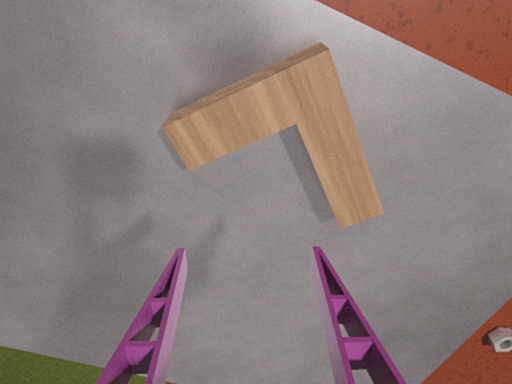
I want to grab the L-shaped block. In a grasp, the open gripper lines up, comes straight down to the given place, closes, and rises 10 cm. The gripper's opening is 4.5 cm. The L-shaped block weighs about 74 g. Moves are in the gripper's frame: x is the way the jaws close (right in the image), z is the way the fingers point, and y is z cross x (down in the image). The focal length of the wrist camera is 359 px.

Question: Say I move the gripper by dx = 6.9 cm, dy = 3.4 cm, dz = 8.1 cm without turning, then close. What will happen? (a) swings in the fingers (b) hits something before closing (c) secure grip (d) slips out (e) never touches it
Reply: e

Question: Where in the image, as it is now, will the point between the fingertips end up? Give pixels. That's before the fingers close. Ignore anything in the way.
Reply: (362, 213)

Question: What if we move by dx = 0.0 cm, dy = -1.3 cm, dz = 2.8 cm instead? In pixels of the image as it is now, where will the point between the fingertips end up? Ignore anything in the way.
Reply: (248, 189)

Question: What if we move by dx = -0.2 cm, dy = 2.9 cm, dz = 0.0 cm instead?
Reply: (245, 314)

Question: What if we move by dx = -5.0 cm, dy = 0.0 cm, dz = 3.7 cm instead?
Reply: (136, 205)

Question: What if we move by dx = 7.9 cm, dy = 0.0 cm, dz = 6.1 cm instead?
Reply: (402, 177)

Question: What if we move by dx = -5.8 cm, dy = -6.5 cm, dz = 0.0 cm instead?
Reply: (31, 71)

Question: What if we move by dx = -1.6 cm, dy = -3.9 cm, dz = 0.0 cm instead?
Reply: (195, 160)
